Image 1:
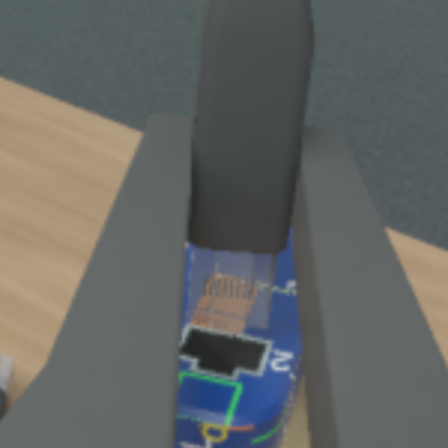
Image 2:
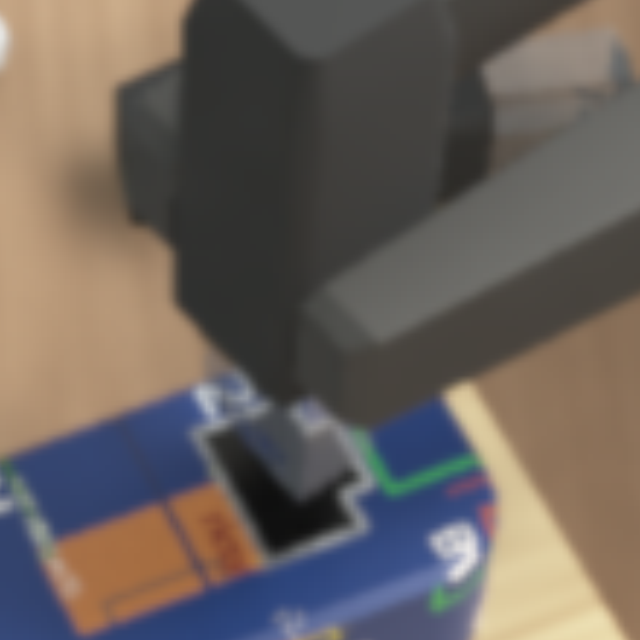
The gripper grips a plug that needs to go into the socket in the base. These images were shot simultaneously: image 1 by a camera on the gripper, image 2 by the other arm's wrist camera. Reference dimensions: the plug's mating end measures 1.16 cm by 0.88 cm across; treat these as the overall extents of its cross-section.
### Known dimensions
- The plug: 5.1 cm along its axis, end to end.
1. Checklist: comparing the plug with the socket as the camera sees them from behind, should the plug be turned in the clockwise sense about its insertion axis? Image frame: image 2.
Yes
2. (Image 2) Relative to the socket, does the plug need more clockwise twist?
Yes.
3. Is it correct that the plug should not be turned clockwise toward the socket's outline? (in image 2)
No
